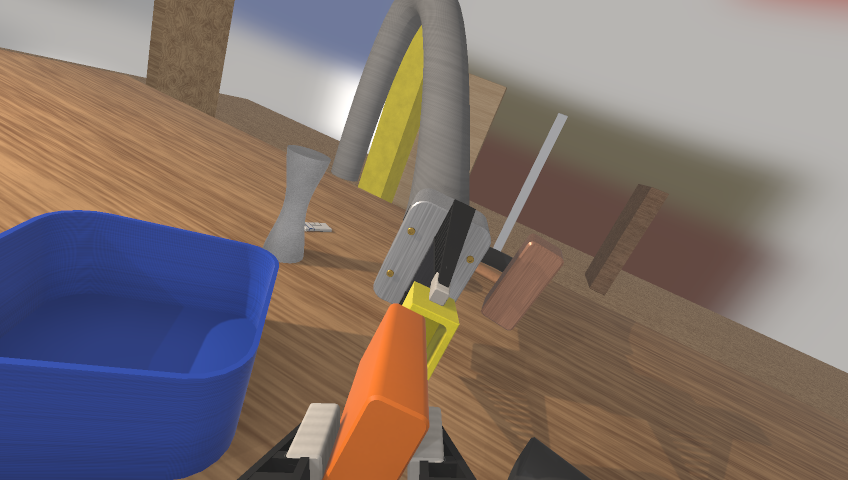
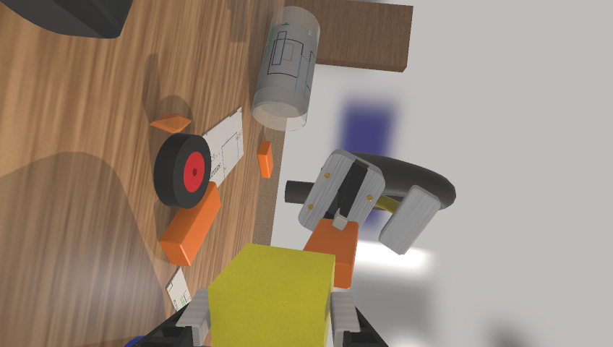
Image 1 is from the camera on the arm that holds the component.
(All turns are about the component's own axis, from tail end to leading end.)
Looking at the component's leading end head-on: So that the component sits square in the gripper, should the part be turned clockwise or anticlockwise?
Clockwise
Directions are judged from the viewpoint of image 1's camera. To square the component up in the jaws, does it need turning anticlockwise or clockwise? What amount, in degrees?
26° anticlockwise
